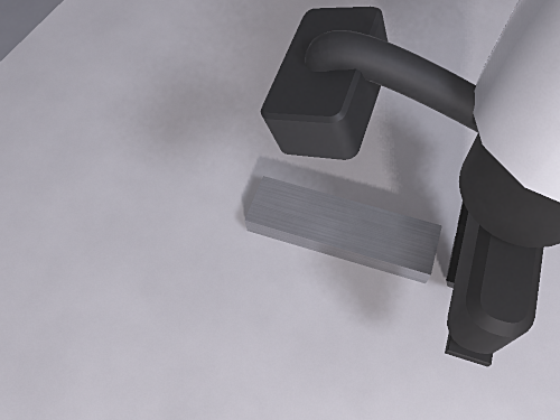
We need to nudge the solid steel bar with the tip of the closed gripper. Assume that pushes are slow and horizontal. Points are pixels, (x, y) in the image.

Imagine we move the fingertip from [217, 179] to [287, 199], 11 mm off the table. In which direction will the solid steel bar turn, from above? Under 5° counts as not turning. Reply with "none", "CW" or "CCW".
none
